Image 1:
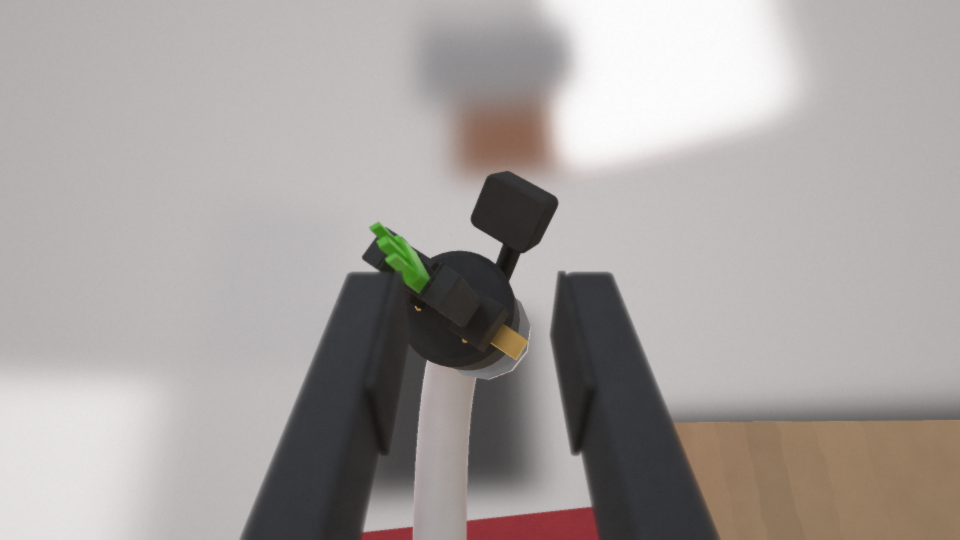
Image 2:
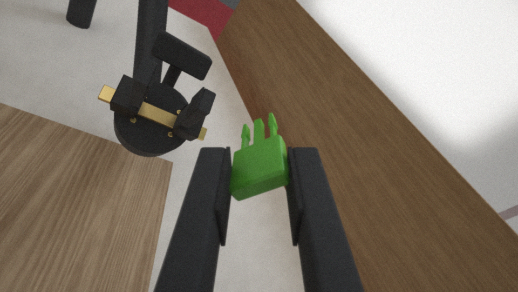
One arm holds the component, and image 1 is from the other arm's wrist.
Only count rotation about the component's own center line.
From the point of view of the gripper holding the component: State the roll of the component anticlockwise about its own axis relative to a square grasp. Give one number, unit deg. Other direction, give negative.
26
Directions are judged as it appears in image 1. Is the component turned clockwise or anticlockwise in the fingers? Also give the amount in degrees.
clockwise, 26°
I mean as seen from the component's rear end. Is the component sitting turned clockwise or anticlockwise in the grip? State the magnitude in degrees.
anticlockwise, 26°
